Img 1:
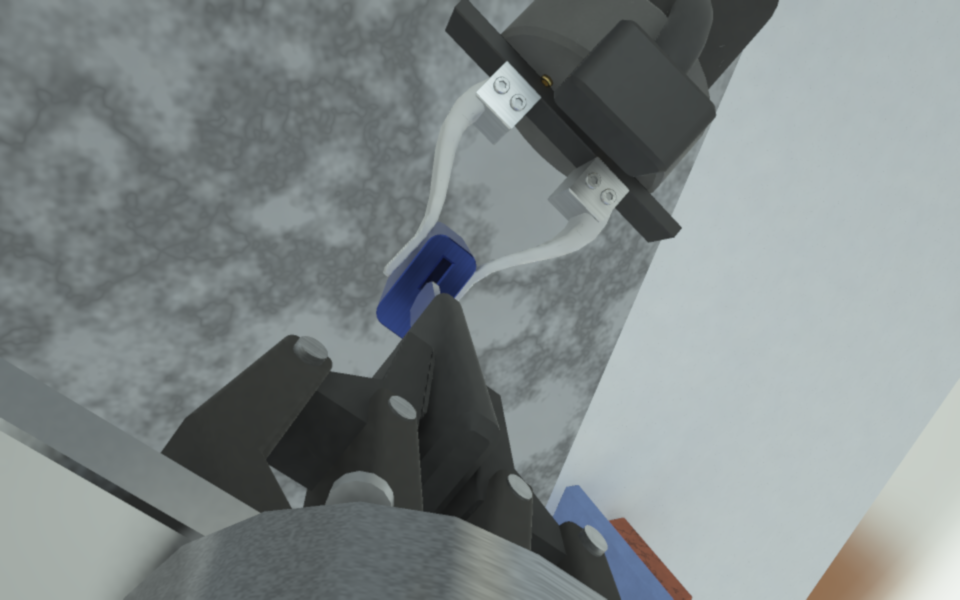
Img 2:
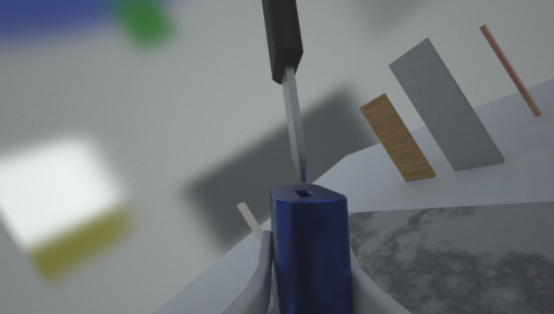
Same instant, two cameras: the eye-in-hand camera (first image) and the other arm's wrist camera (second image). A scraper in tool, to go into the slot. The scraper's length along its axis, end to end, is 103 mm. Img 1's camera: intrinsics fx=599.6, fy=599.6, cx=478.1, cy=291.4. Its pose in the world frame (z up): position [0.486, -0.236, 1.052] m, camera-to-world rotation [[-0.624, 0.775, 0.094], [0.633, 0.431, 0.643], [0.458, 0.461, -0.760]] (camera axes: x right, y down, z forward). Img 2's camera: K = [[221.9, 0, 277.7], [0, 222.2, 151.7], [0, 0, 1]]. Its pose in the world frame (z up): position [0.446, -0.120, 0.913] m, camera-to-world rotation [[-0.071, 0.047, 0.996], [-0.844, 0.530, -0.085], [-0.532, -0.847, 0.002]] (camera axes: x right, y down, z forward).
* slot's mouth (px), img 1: (436, 275)
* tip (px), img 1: (423, 290)
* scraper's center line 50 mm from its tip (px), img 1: (430, 349)
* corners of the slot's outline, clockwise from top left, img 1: (443, 257), (452, 264), (428, 294), (420, 287)
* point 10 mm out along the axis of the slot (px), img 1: (436, 281)
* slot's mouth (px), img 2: (304, 192)
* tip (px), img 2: (302, 182)
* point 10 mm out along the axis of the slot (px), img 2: (303, 157)
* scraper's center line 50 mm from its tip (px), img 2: (280, 28)
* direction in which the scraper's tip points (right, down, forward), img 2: [0.13, 0.99, -0.09]
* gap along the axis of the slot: 2.4 mm
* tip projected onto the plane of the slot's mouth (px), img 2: (302, 190)
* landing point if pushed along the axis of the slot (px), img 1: (423, 289)
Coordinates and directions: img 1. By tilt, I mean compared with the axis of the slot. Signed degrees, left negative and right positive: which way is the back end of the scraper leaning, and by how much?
+2°
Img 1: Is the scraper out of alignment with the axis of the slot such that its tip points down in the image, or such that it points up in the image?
up
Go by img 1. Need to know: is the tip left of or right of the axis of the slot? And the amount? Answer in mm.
left, 4.0 mm
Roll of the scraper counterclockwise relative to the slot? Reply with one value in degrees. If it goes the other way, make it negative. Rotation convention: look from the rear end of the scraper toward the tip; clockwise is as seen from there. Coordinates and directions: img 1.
1
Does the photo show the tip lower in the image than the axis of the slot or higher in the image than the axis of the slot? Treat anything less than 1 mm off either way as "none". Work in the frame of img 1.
lower
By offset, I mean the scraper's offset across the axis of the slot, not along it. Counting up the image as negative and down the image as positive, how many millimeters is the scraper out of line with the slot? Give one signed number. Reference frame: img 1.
+4.3 mm
